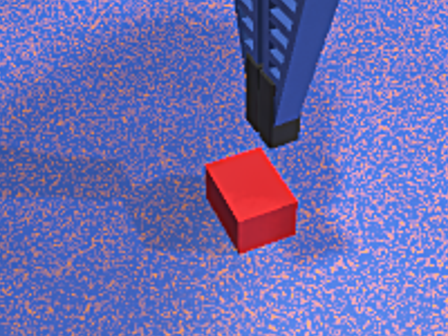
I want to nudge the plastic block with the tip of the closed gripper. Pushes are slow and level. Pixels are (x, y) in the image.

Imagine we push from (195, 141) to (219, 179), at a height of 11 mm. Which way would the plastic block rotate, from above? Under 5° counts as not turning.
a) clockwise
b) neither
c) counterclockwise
c
